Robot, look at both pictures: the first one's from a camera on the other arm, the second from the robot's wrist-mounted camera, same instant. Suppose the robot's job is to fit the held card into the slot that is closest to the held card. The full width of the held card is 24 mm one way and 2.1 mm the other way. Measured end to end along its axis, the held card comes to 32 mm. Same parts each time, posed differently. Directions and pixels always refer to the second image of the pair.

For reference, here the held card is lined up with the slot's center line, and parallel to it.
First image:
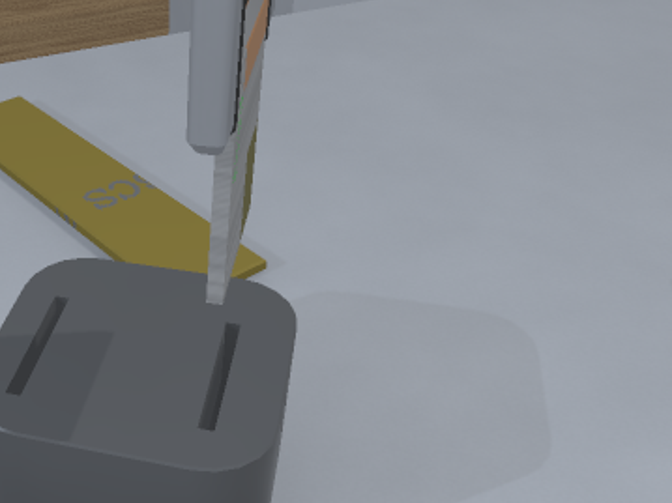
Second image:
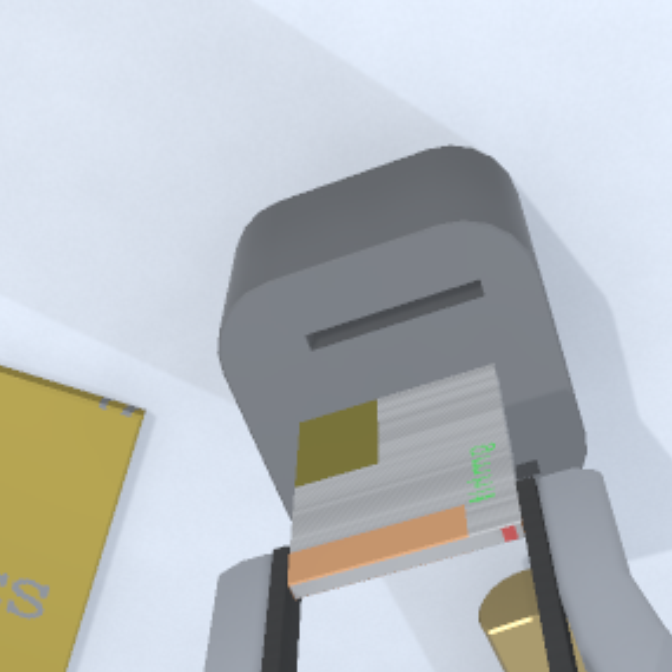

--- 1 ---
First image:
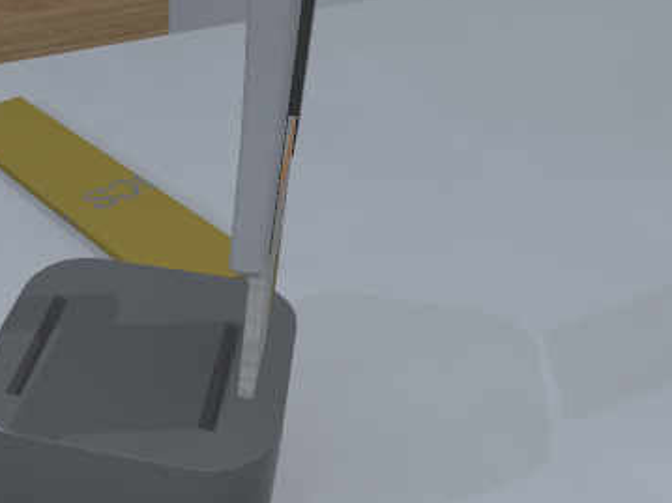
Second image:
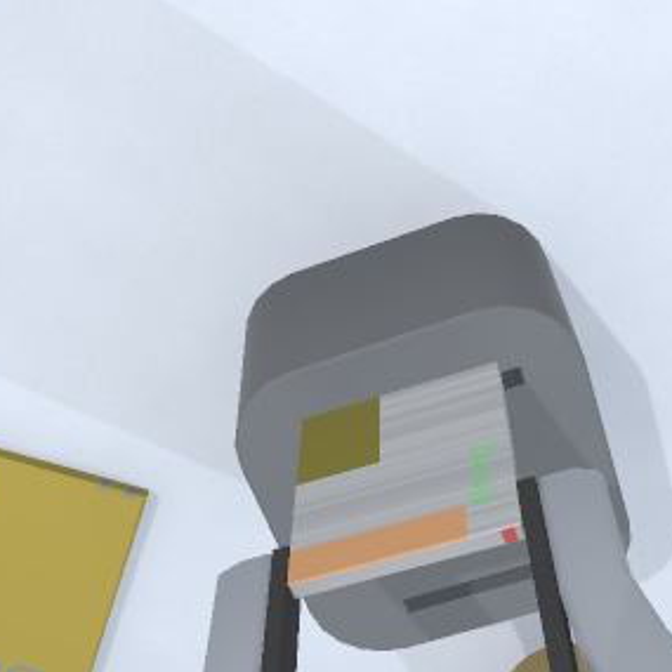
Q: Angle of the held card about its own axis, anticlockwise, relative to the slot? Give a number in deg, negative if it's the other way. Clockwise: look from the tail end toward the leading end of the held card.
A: 0
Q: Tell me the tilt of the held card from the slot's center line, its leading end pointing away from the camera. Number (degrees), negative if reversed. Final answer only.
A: 0
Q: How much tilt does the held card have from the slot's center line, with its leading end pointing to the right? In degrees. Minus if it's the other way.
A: 2
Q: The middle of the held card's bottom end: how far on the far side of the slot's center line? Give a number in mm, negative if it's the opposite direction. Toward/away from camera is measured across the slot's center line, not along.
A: -4.4
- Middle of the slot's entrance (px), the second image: (426,405)
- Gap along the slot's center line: 4.7 mm

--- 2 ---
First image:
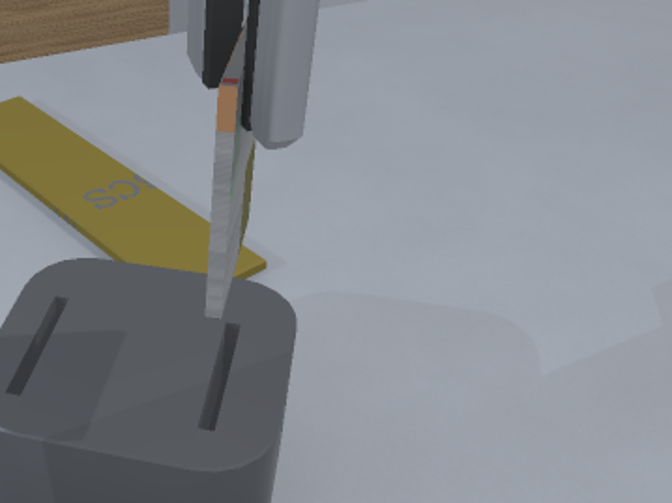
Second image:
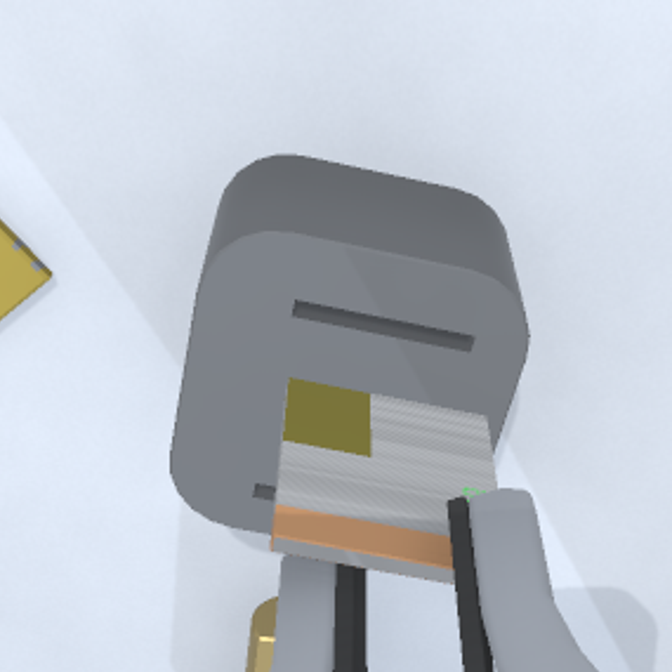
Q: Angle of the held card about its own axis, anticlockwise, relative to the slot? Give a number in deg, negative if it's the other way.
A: 0
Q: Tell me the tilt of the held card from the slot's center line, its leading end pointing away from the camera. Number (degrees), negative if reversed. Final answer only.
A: 0
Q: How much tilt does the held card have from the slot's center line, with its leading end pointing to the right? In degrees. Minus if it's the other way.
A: 0
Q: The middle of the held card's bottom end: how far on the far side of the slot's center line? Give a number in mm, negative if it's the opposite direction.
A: 0.0
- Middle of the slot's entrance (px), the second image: (383,326)
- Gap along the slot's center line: 20.4 mm

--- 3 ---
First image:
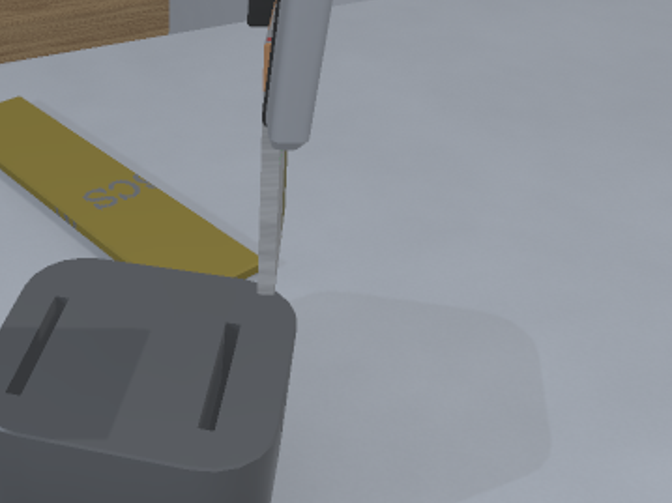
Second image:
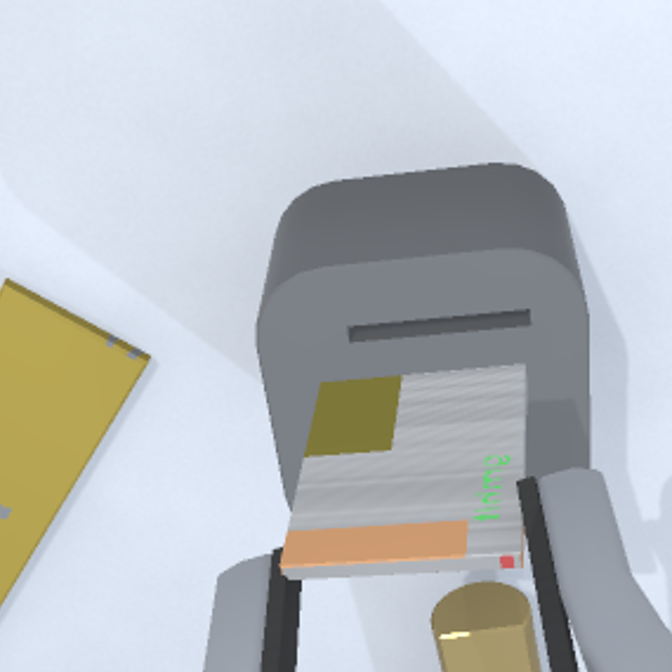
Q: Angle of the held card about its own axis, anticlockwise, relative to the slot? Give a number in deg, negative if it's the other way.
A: 3
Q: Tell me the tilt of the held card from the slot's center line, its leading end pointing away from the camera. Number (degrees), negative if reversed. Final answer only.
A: -4
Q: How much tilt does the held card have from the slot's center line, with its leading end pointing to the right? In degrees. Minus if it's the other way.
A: 4
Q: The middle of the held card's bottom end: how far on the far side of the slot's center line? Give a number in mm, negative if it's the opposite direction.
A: -5.4
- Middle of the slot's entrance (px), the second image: (438,326)
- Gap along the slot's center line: 22.9 mm

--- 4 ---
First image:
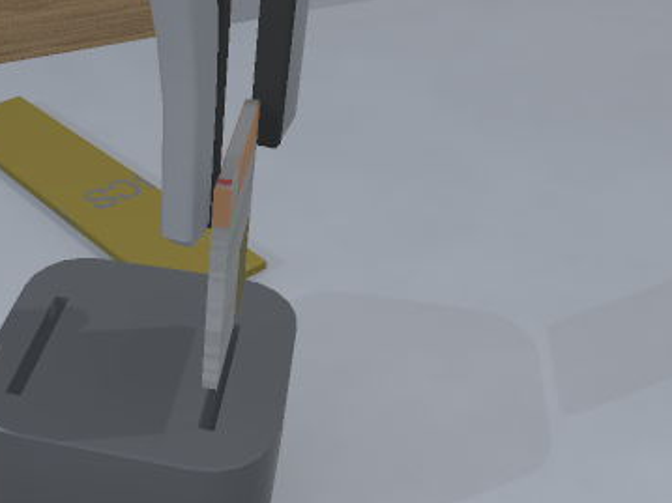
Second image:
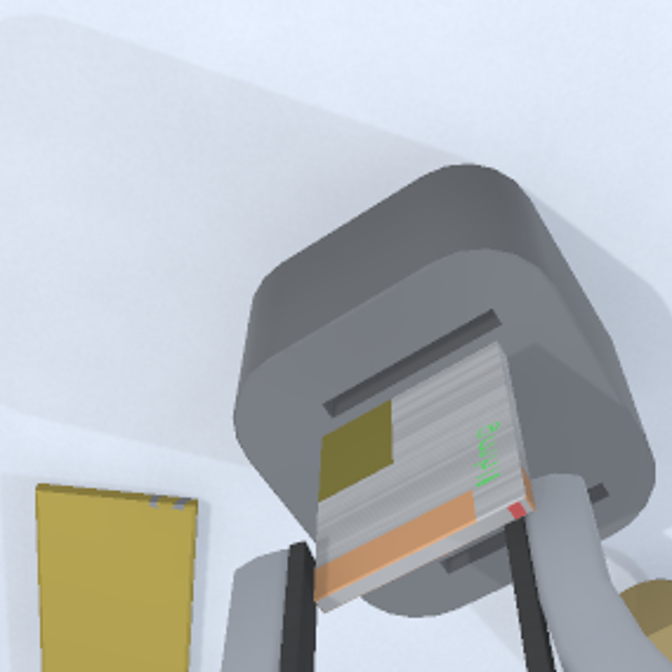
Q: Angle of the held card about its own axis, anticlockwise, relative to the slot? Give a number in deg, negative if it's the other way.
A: 0
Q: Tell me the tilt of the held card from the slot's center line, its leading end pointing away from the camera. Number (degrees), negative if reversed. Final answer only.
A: 0
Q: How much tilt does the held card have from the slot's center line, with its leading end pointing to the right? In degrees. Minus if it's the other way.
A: 0
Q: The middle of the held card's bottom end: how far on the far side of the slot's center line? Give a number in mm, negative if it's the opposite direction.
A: -0.1
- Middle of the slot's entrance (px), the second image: (409,365)
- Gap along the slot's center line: 7.8 mm
